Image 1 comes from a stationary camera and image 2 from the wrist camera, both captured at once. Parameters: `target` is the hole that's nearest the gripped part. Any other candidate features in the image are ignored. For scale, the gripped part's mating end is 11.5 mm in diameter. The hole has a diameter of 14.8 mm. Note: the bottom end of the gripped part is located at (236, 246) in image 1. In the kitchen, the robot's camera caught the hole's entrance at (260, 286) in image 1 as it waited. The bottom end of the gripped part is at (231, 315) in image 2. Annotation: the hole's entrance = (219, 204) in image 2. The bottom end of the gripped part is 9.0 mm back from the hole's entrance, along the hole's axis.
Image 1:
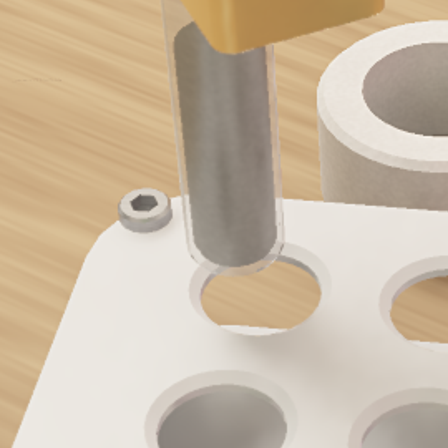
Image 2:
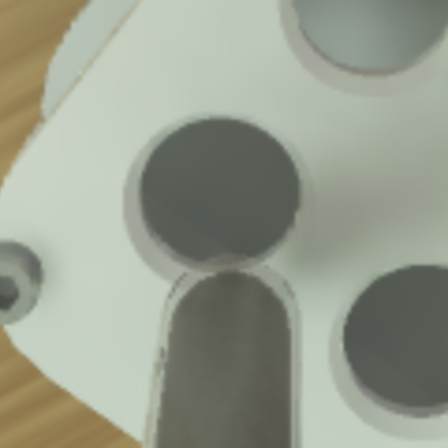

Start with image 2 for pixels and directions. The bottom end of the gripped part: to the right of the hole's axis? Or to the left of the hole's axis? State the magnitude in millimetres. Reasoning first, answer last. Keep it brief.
Tip at (231, 315), hole at (219, 204)
Gap along the axis ≈ 9.0 mm
Pushed straight in, it lands at (237, 239)
Its miss has a component of 22.3 px right
Scale that way ≈ 11.08 px/mm
Offset = 22.3 / 11.08 = 2.0 mm
Final answer: right, 2.0 mm
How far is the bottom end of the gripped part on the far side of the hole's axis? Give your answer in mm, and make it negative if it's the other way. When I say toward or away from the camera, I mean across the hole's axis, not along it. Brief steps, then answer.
Image 2: tip at (231, 315), hole at (219, 204)
Image 1: tip at (236, 246), hole at (260, 286)
Let g be the gap along the axis, d the offset away from image 2's camera, and s the offset to the right in image 2
s ≈ 2.0 mm
In image 2 it looks 7.7 mm out along the axis: 0.57 g + 0.82 d - 0.01 s = 7.7
In image 1 it looks 4.8 mm out along the axis: 0.75 g - 0.2 d - 0.63 s = 4.8
Solving: g = 8.9 mm, d = 3.2 mm
Final answer: +3.2
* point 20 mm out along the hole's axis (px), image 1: (248, 155)
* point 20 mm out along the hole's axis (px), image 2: (197, 386)
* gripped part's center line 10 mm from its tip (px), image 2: (224, 417)
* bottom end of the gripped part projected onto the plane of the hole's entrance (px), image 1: (241, 303)
